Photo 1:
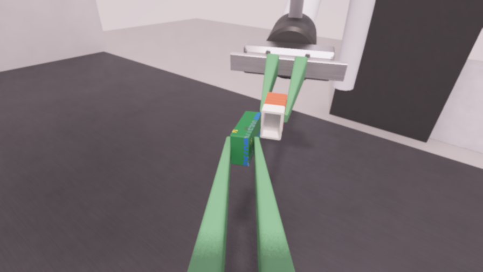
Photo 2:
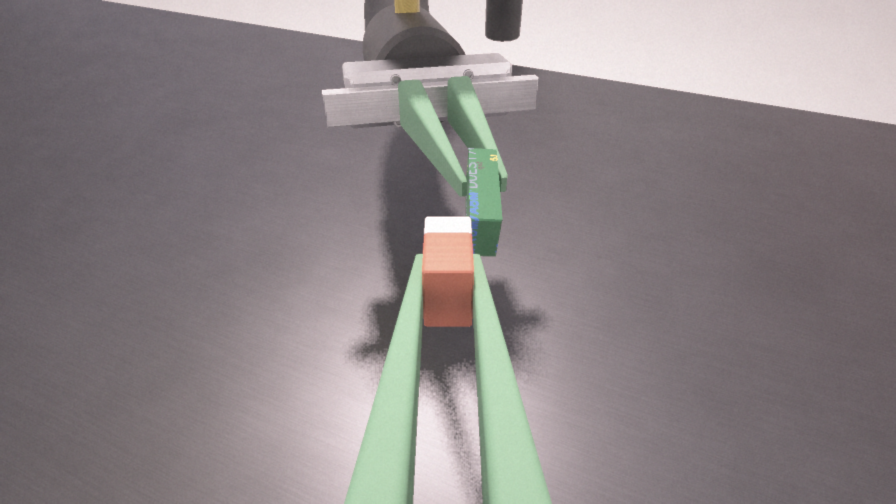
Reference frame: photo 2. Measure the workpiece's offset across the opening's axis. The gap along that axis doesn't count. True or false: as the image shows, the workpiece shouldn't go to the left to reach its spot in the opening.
False
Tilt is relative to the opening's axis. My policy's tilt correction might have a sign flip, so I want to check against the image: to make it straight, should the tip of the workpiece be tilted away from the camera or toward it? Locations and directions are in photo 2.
The tip should be tilted toward the camera.
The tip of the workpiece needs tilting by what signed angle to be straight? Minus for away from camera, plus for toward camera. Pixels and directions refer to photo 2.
+10°
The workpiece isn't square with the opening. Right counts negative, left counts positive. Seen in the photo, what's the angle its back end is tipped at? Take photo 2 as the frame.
-2°
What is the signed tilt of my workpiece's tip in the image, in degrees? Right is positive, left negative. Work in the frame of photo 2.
-2°
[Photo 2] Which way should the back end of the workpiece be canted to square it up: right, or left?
It should be canted left.
